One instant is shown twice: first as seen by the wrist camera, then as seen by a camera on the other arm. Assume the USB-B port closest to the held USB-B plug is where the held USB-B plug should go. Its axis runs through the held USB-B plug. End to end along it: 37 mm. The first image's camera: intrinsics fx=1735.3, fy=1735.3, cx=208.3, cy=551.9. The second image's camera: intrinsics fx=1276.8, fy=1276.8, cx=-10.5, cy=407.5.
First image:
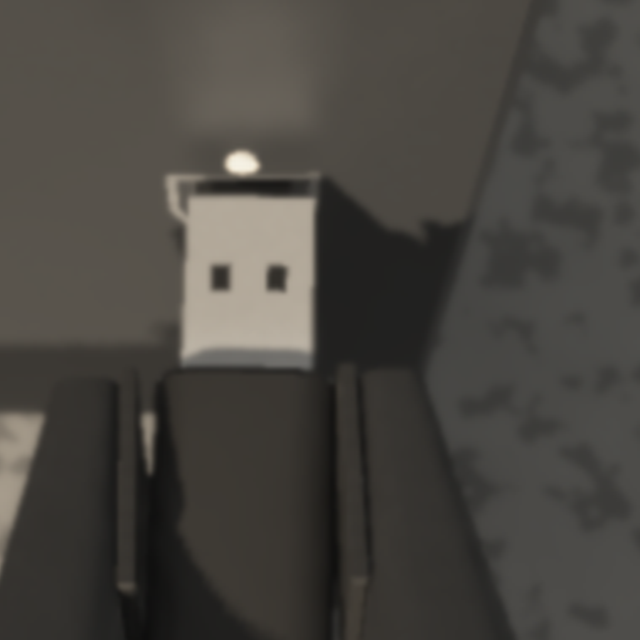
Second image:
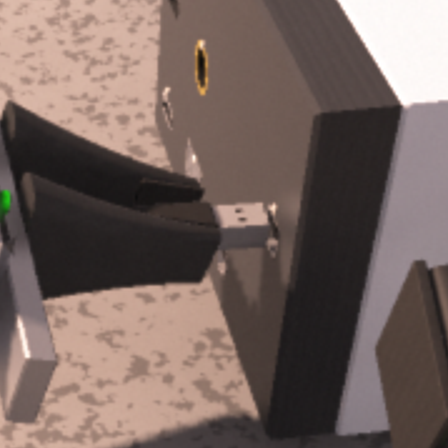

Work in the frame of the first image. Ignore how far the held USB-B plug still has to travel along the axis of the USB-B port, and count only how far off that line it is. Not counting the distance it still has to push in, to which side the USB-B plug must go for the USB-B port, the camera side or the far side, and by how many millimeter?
To the far side, 2.6 mm.
